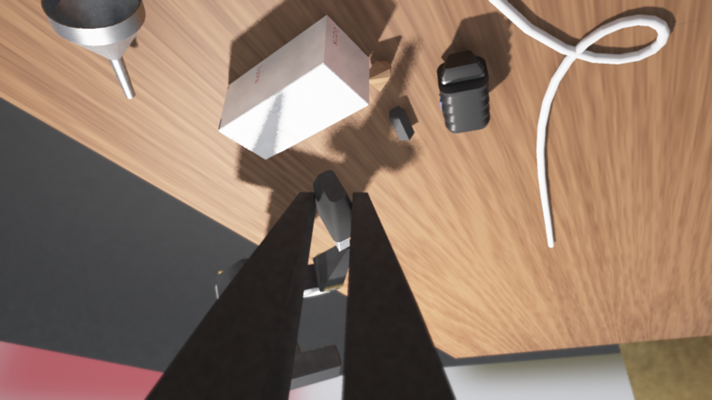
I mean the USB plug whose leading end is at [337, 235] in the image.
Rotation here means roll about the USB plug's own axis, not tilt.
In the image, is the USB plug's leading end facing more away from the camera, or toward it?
Away

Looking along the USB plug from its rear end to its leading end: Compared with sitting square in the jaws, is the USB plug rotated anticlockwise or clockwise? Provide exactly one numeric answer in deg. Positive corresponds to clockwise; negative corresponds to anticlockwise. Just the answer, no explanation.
-29
